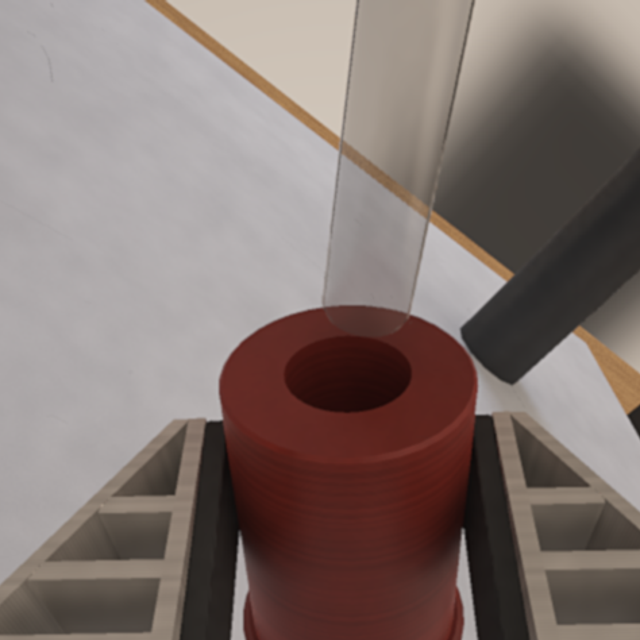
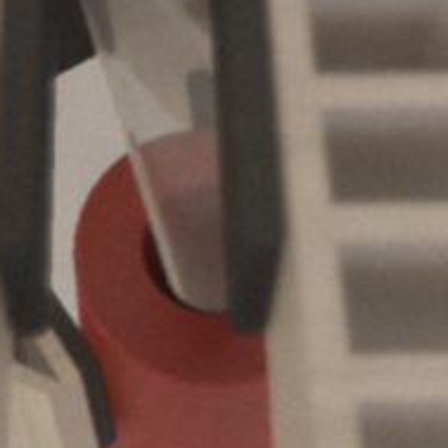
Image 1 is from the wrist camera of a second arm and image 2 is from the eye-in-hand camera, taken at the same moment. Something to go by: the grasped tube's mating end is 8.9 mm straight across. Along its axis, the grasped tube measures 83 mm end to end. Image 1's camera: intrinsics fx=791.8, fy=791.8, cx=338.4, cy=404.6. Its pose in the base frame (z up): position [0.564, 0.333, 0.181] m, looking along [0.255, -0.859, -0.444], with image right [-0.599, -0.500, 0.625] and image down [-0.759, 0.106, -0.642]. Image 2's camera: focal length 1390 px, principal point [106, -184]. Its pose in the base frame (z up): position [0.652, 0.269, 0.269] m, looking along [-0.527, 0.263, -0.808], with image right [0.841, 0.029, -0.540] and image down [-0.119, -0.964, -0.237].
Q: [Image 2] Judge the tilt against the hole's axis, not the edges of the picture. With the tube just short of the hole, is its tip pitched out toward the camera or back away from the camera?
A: Back away from the camera

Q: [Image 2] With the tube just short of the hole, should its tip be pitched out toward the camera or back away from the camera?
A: Out toward the camera

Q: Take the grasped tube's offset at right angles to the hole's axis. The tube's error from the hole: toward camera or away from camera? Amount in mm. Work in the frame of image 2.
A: Toward camera, 4 mm.

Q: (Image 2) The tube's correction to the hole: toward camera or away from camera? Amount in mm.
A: Away from camera, 4 mm.

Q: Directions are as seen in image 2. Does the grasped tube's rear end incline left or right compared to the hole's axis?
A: left

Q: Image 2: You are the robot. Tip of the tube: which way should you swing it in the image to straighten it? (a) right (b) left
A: b

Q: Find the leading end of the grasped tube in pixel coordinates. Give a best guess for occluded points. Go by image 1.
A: [365, 312]

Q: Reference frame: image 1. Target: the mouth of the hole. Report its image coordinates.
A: [347, 371]

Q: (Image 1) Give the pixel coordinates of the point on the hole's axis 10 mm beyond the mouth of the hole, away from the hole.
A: [345, 284]

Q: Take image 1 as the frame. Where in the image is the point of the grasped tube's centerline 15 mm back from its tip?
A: [387, 172]

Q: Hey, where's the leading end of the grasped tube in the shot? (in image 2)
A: [216, 266]

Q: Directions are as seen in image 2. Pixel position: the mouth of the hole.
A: [209, 247]

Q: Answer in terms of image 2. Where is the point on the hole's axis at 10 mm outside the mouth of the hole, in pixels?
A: [212, 195]

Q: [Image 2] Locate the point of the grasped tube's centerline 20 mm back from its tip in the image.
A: [189, 159]

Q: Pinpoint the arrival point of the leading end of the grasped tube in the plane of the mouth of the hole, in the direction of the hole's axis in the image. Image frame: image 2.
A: [215, 289]

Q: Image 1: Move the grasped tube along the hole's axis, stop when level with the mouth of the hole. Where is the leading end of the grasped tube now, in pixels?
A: [365, 350]

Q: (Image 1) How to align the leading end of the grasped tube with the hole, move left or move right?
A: left

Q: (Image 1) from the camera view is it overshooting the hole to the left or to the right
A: to the right
